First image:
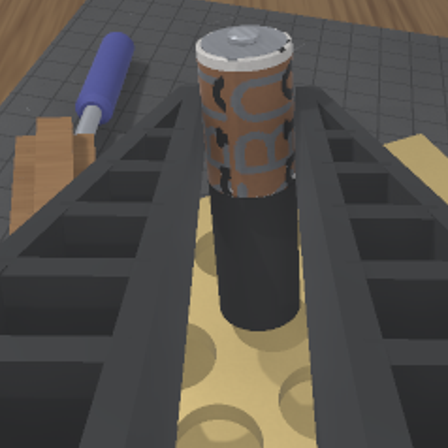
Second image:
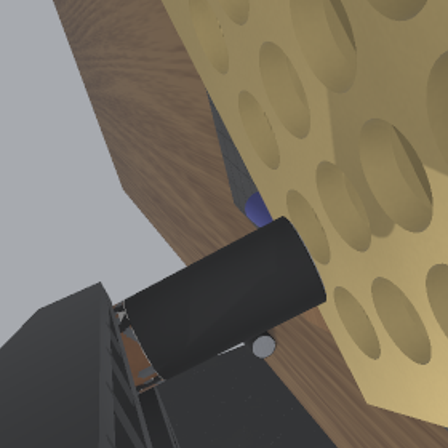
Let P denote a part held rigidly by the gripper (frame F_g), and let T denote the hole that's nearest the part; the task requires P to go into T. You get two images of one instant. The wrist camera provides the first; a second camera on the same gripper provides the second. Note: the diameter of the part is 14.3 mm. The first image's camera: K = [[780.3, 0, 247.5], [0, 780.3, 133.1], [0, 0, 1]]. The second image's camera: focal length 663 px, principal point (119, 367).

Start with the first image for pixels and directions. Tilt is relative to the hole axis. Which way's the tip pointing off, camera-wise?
Toward the camera.
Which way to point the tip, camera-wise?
Away from the camera.
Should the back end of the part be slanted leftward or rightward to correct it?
It should be slanted rightward.
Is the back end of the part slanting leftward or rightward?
It slants leftward.
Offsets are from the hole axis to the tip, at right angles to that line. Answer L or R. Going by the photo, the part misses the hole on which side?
L
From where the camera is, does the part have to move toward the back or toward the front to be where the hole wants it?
back
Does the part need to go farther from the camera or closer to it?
Farther from the camera, by 5 mm.
